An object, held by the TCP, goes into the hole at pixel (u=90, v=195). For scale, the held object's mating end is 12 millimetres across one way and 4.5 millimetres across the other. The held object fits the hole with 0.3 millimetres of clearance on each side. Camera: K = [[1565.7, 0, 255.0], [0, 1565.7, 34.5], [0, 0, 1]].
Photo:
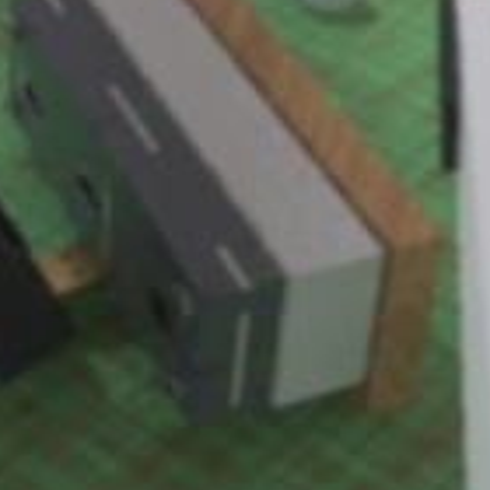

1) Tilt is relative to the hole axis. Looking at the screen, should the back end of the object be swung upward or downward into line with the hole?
upward

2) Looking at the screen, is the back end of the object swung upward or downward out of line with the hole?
downward

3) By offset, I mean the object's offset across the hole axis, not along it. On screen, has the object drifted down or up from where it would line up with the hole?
Down

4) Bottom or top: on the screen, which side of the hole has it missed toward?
bottom
